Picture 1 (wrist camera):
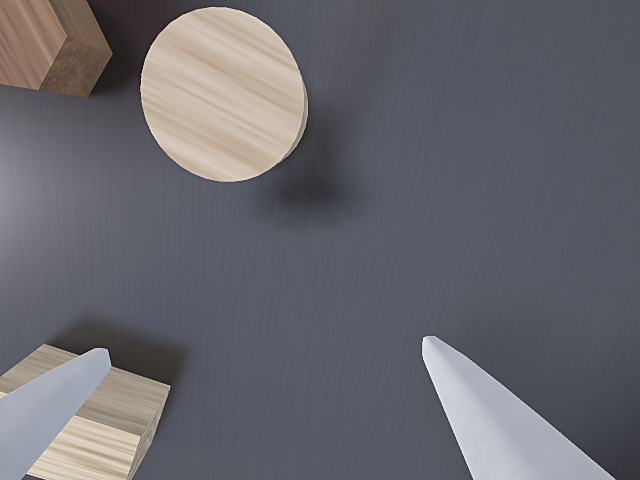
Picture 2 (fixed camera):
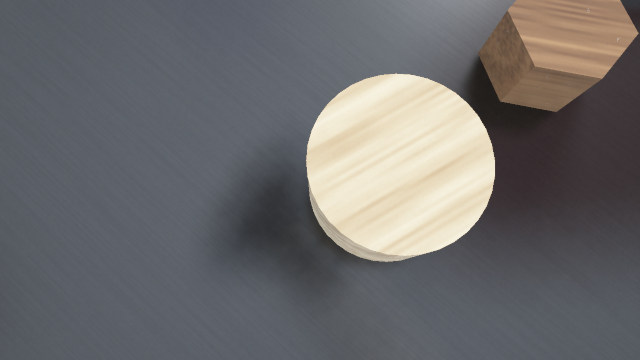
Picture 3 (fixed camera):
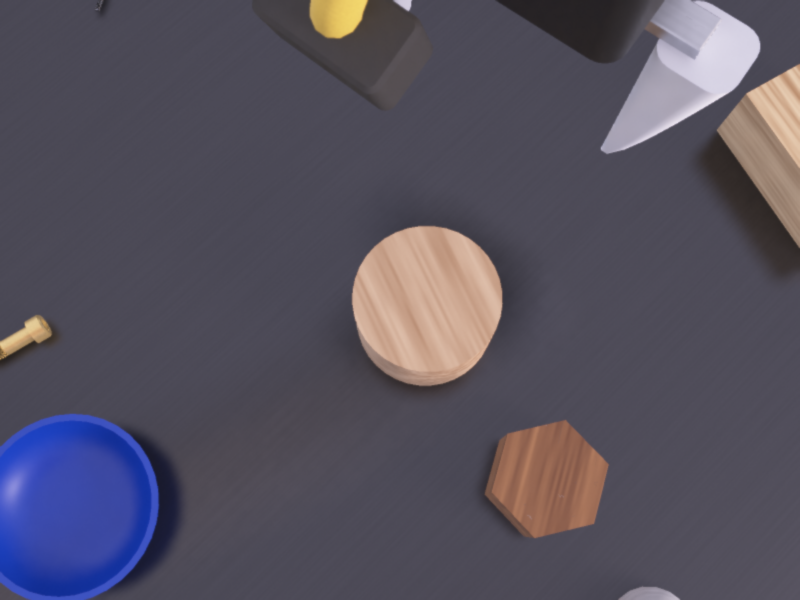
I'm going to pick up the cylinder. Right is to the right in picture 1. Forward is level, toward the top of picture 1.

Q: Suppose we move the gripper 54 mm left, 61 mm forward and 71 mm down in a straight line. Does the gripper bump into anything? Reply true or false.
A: true
